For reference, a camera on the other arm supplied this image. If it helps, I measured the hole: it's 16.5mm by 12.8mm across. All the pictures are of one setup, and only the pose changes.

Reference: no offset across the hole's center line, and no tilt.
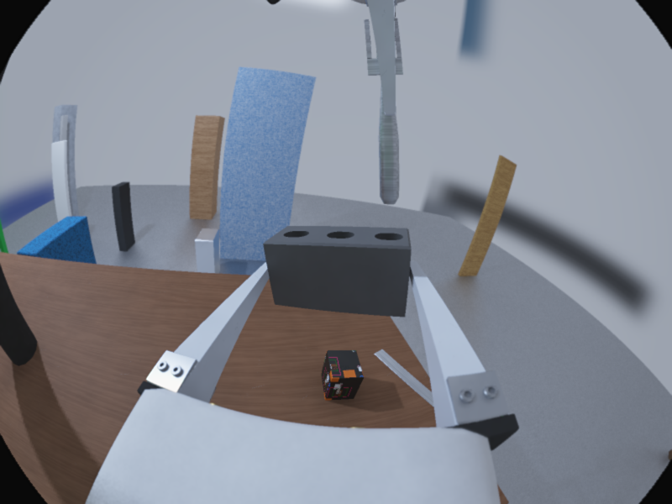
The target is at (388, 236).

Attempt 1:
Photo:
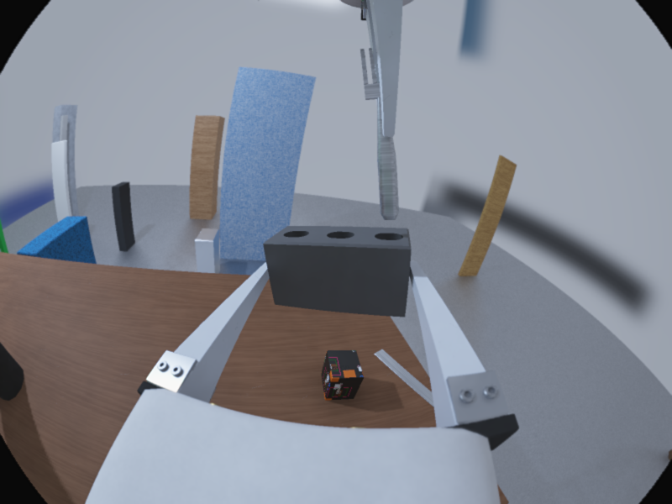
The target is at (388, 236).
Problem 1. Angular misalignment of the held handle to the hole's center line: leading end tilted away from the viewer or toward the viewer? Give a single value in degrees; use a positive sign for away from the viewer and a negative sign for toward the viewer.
-9

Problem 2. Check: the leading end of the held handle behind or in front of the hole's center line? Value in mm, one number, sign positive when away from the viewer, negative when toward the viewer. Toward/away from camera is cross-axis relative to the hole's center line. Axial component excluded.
+2

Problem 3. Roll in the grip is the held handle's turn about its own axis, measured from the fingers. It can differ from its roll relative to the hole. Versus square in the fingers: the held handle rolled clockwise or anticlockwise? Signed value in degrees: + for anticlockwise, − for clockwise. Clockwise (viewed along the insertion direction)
-10

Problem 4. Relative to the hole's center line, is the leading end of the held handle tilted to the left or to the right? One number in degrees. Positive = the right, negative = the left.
+3

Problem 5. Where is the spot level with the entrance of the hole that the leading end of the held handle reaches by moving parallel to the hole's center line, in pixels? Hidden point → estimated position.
(389, 235)

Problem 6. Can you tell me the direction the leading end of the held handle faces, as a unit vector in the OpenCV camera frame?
[0.06, 0.97, 0.22]

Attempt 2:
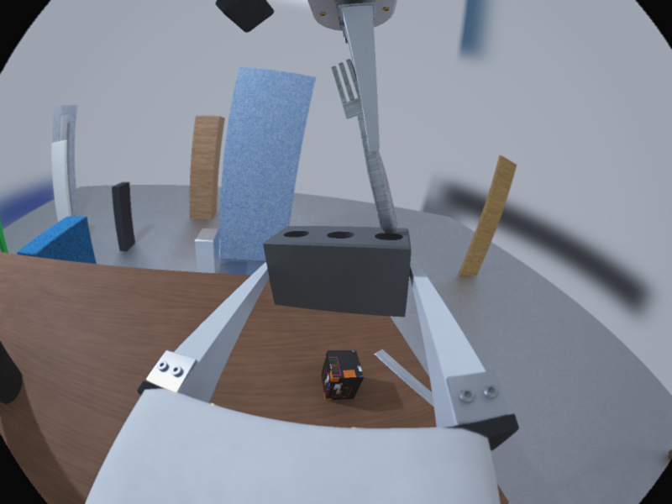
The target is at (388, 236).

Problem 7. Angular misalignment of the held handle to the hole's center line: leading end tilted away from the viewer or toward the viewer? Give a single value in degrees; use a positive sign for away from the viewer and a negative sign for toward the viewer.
-5

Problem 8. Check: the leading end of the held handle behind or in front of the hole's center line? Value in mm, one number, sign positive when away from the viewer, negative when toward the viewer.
+5

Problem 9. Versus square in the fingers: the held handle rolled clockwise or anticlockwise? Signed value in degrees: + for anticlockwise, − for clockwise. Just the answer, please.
-23

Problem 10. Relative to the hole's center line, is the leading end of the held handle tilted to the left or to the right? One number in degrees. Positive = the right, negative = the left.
+13

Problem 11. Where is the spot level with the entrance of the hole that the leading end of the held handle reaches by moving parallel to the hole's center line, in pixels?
(390, 233)

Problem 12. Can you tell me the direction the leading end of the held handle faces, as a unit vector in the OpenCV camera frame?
[0.25, 0.94, 0.25]

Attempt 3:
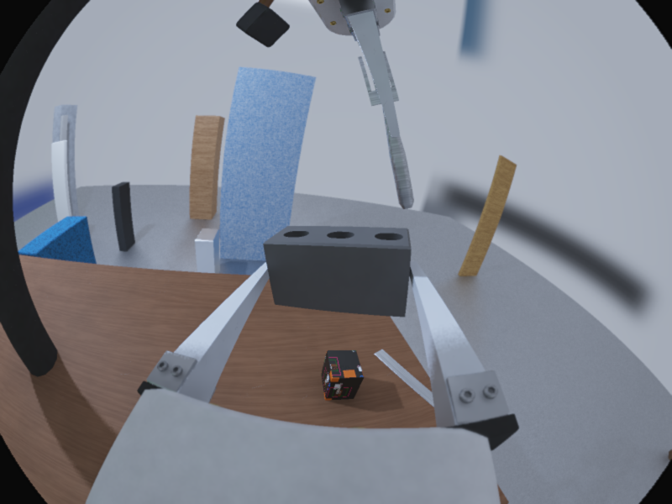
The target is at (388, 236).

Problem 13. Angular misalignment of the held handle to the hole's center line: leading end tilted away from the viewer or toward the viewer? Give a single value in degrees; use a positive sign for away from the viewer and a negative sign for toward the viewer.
0

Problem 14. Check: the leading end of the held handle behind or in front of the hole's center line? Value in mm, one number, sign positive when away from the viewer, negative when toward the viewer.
+30

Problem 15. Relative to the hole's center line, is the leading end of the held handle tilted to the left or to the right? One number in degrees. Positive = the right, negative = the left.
+11

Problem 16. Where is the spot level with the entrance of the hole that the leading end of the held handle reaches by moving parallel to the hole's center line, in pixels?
(406, 223)

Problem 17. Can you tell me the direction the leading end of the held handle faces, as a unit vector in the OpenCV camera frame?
[0.22, 0.92, 0.33]

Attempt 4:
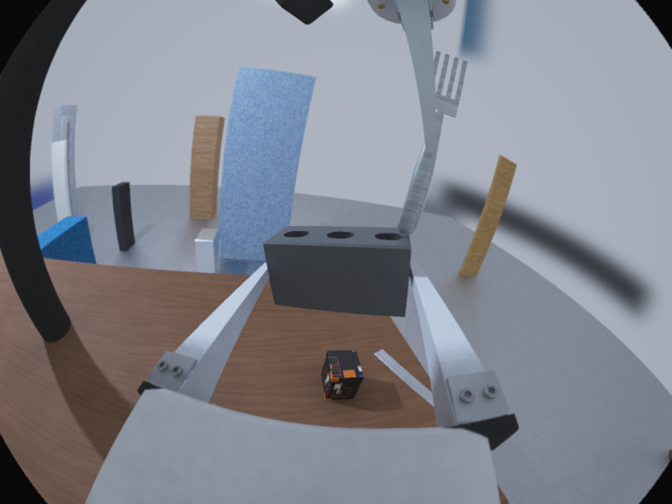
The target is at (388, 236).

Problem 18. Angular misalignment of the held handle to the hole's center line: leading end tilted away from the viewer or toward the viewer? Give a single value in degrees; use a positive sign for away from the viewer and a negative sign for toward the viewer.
-4

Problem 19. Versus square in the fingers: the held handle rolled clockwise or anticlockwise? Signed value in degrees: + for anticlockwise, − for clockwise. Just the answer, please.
+10

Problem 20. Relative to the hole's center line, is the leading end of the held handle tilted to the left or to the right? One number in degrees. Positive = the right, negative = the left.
-16

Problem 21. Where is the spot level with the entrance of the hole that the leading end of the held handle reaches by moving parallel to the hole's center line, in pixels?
(404, 237)

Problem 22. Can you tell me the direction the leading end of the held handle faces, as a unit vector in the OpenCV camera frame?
[-0.24, 0.90, 0.36]

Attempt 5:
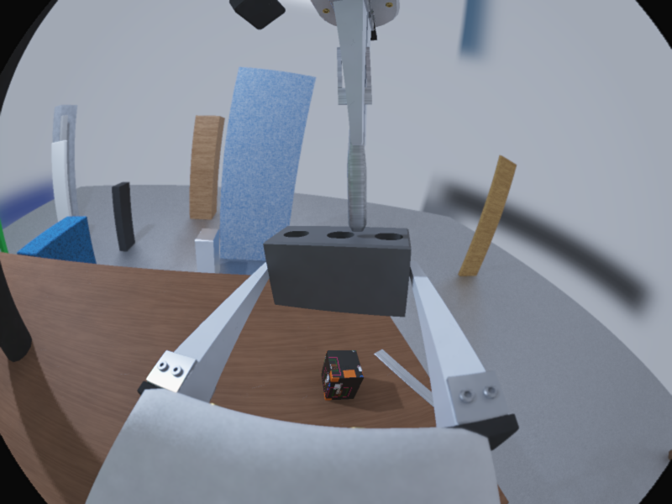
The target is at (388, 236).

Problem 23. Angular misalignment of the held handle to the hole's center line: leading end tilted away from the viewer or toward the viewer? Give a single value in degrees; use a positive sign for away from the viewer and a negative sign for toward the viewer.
-3

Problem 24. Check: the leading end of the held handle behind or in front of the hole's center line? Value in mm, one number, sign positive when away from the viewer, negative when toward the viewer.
+1

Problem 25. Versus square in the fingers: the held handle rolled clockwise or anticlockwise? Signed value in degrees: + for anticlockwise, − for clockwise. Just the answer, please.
+10

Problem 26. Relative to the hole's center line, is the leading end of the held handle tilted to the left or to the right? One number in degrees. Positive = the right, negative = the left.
-1

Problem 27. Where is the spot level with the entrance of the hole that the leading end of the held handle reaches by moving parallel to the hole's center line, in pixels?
(357, 236)

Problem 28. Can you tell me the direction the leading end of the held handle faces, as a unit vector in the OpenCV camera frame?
[0.02, 0.94, 0.33]

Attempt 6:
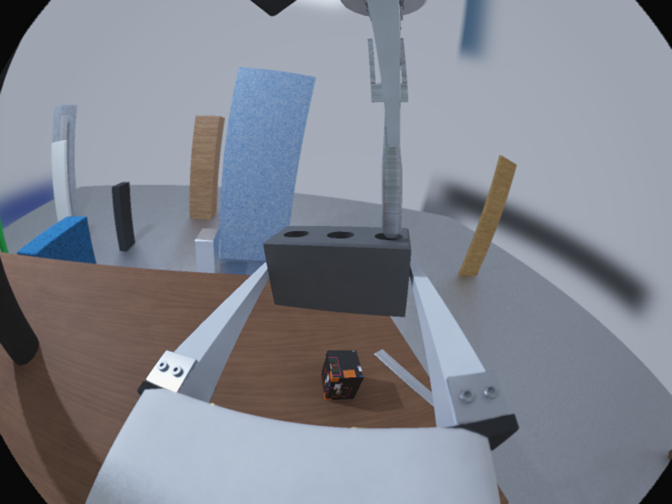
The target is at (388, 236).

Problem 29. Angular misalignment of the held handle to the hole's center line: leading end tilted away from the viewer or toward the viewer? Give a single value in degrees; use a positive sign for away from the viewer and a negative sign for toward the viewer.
0

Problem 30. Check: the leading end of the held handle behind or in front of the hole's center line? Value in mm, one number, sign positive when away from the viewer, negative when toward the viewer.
-6

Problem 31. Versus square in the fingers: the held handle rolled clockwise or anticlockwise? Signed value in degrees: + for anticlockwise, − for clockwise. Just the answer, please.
+2

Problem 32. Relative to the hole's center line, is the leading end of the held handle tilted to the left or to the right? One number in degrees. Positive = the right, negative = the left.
0

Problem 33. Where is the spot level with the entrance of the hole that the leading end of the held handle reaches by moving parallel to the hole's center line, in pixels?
(391, 239)

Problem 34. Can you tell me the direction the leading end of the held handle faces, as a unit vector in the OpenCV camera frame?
[0.04, 0.92, 0.38]

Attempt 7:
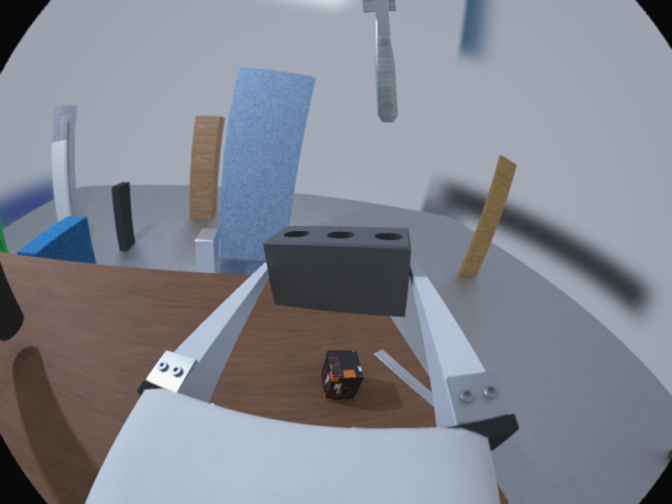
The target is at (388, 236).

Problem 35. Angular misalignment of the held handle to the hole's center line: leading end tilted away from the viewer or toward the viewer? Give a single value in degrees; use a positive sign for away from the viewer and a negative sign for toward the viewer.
0

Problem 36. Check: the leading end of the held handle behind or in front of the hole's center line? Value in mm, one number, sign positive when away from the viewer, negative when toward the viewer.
+1

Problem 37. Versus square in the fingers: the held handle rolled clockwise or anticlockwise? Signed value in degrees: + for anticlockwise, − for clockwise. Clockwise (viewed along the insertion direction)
0

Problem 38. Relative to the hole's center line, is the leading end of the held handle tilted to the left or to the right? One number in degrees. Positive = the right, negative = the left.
0

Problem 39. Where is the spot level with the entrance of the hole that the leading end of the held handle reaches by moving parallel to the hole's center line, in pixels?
(388, 236)

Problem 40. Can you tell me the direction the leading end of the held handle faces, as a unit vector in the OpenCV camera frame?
[0.04, 0.92, 0.38]
